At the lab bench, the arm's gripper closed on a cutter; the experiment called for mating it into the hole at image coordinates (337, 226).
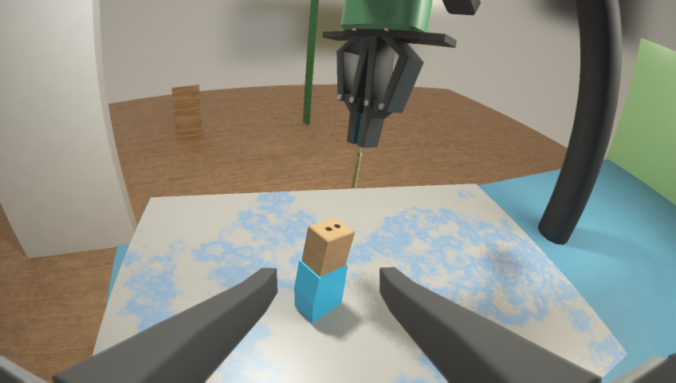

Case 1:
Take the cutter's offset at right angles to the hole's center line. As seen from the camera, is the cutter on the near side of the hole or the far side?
far
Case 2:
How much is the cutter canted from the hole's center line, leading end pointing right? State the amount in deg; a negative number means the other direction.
4
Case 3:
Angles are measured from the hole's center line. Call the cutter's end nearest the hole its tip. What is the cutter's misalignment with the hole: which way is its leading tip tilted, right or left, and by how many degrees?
Right, 4 degrees
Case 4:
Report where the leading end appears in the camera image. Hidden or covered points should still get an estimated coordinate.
(352, 187)
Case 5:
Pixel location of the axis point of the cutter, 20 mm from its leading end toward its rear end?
(356, 165)
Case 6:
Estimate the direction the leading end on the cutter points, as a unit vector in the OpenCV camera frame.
[-0.15, 0.93, 0.35]
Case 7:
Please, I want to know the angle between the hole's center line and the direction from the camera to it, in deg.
59
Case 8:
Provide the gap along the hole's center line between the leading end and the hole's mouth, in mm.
38.2
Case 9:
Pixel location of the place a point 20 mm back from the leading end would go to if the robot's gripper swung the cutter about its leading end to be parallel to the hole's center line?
(358, 166)
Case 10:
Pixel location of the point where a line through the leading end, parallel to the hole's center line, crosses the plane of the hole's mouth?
(343, 224)
